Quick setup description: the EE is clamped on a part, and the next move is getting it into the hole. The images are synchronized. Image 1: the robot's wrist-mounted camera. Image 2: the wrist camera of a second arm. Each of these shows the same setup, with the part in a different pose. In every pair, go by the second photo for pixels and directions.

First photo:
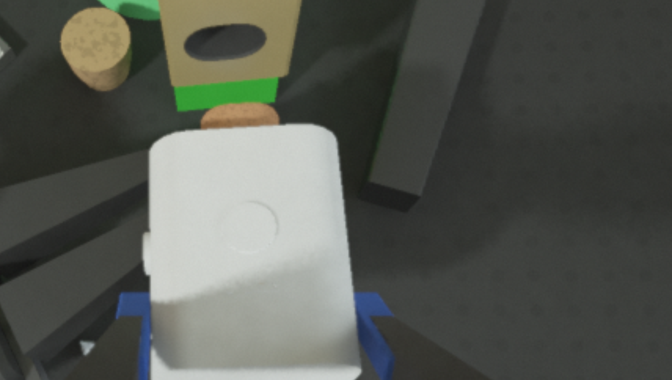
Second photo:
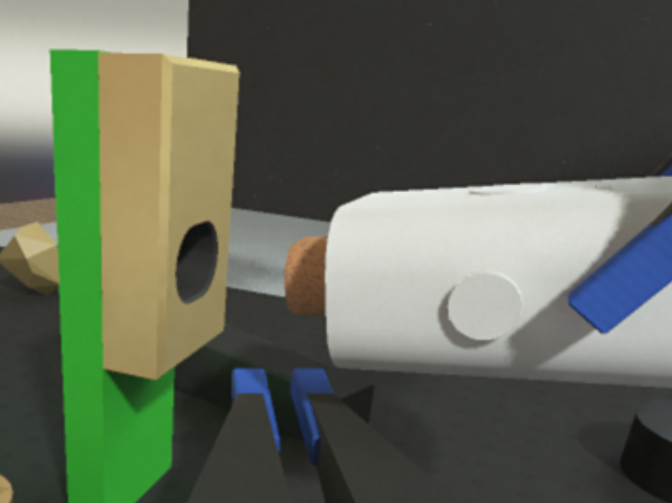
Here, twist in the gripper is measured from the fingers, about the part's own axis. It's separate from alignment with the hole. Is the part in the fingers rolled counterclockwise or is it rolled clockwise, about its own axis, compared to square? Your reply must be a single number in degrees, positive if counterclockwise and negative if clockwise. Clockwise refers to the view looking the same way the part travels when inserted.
4

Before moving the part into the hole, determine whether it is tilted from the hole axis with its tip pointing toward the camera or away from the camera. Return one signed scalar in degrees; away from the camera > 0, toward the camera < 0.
4

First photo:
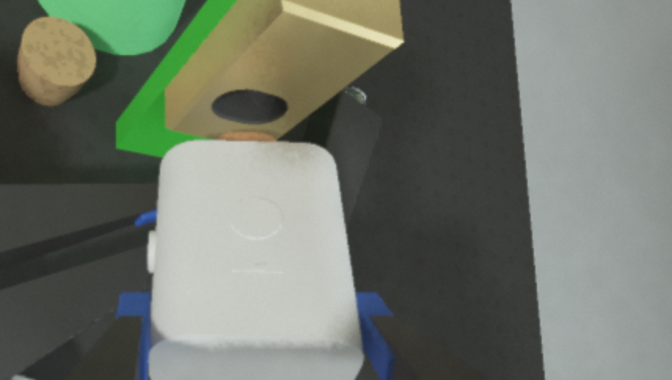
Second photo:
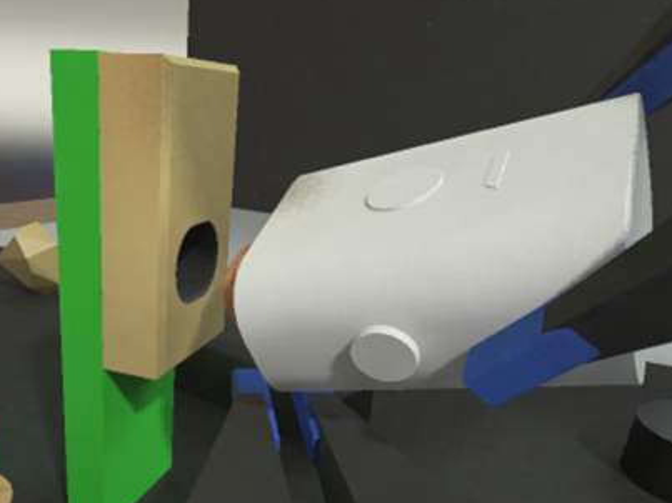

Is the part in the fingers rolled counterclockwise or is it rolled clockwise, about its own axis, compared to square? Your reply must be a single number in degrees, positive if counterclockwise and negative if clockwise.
0

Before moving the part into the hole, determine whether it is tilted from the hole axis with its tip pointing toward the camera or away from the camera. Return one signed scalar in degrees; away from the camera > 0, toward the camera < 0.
16

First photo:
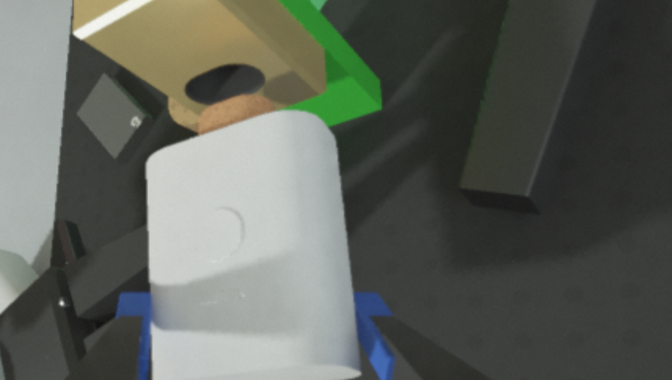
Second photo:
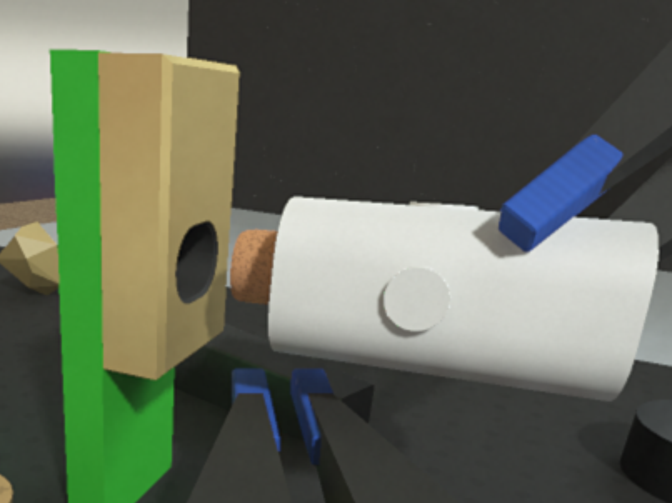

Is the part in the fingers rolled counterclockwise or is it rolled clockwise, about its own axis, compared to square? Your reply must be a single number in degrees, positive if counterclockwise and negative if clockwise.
31

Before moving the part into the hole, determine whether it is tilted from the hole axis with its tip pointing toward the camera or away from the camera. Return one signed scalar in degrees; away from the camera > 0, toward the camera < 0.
-3

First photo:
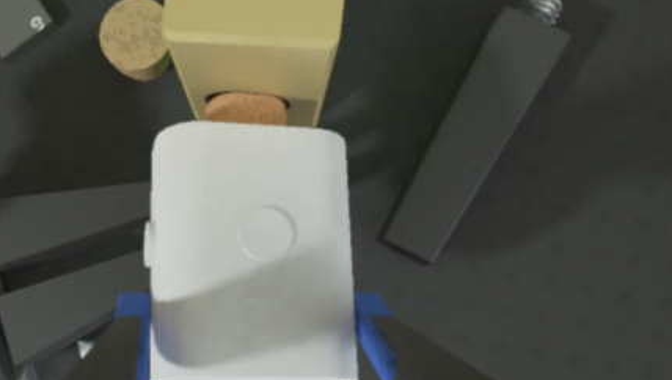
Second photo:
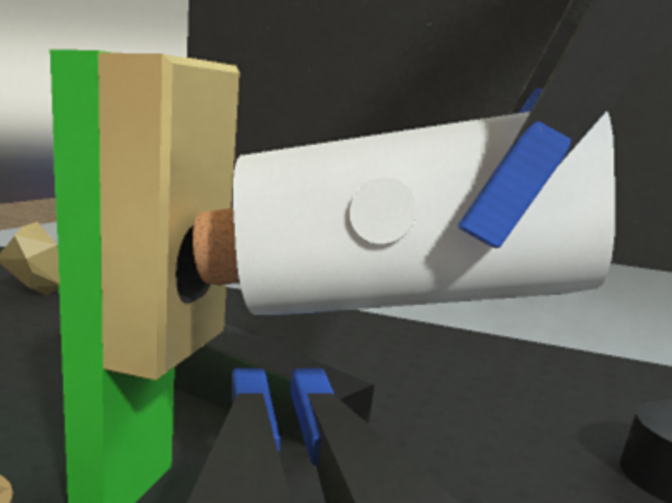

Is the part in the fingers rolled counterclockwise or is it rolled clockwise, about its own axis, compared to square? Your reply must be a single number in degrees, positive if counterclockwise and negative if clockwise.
-8

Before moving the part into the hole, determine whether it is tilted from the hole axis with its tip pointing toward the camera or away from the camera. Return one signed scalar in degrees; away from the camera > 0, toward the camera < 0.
-5
